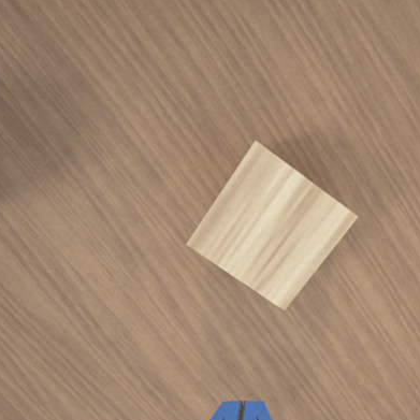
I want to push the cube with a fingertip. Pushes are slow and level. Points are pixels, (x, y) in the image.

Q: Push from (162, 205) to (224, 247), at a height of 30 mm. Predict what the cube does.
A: It slides, and turns counterclockwise by about 30° (seen from above).
